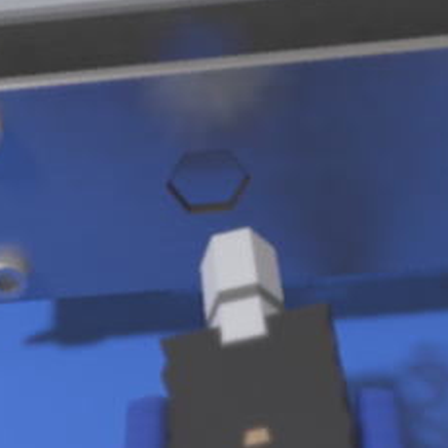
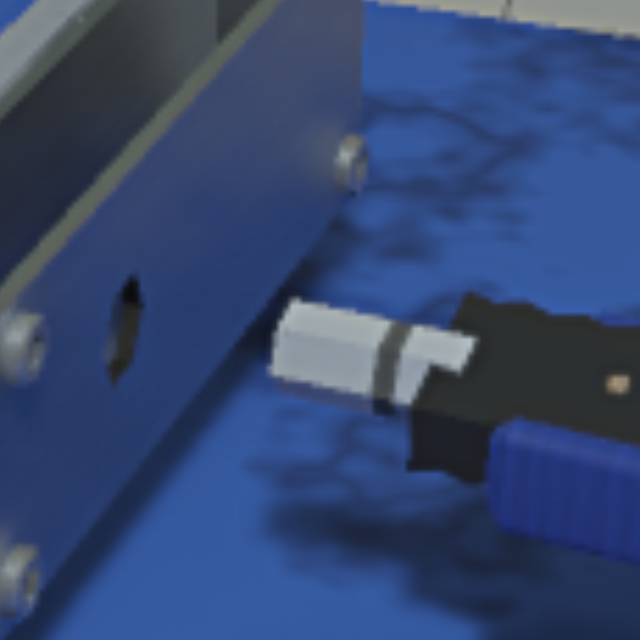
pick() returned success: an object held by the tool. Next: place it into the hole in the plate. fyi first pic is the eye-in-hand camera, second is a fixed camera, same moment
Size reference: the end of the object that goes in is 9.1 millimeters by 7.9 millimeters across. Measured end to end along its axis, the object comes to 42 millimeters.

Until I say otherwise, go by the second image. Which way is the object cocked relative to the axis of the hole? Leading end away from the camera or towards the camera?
Towards

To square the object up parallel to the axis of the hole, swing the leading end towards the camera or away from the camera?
Away

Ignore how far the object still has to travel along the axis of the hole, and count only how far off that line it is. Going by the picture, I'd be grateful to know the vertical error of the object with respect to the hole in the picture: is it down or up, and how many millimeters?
Up, 1 mm

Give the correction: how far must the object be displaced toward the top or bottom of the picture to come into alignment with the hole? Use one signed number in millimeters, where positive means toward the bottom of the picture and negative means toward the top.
+1 mm

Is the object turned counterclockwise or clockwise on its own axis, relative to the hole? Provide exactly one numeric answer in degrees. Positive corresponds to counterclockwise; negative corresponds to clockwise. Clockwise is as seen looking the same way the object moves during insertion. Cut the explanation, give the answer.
10

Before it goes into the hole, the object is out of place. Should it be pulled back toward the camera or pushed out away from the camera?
Pulled back

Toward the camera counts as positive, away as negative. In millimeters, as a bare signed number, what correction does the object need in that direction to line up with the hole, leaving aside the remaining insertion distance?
2

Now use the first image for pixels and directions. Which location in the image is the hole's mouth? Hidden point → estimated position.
(208, 182)

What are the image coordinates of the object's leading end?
(237, 255)

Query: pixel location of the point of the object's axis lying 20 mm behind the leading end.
(252, 370)

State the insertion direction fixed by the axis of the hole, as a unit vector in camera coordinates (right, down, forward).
[0.01, -0.70, 0.71]

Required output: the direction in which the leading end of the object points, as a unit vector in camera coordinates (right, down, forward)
[-0.01, -0.72, 0.69]

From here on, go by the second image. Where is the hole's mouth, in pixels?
(123, 329)

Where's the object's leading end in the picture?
(284, 346)

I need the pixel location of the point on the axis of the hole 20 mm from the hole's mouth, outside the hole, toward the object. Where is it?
(317, 366)

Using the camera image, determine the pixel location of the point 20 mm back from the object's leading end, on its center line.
(481, 388)

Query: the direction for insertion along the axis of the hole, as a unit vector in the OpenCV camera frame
[-0.95, -0.12, 0.30]

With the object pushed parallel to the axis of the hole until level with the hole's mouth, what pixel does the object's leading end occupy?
(133, 318)

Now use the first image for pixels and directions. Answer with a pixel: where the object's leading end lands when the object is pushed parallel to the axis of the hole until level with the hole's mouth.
(228, 181)
